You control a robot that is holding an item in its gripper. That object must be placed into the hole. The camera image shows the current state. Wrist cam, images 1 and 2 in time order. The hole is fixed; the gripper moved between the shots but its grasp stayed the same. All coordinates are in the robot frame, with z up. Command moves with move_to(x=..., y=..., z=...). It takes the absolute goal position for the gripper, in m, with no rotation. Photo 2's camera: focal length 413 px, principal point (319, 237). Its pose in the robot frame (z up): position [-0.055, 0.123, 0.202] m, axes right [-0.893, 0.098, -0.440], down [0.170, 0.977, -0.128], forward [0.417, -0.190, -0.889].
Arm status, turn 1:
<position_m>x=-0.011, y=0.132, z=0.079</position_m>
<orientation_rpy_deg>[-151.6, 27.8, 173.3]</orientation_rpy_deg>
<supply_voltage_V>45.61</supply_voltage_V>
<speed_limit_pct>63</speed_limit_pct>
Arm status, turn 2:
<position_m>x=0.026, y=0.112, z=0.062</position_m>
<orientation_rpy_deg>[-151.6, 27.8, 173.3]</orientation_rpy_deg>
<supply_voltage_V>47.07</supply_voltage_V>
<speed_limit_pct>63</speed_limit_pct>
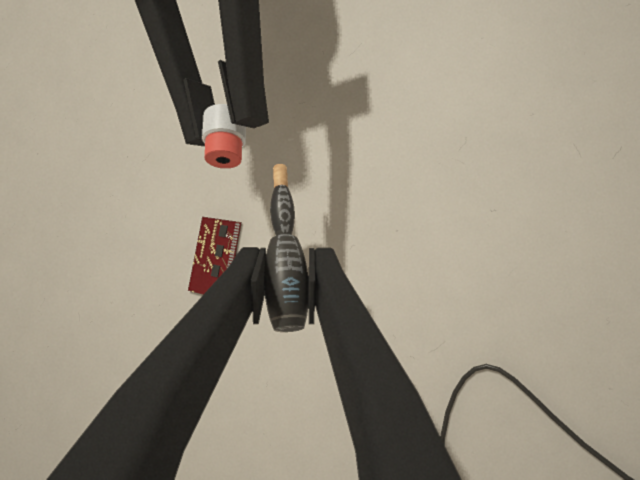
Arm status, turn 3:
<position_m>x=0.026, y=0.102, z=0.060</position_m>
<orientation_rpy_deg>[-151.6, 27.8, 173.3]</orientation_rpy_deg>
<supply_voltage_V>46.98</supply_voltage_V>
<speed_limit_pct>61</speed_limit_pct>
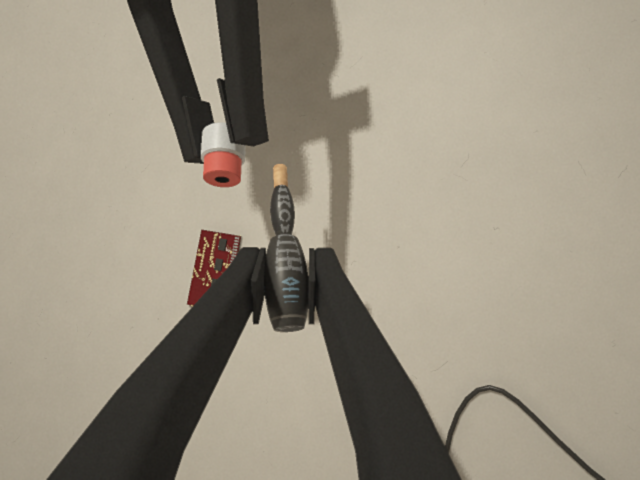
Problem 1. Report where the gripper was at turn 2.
x=0.026, y=0.112, z=0.062
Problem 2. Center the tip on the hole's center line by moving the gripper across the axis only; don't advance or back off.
move_to(x=0.055, y=0.102, z=0.063)
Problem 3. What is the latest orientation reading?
[-151.6, 27.8, 173.3]
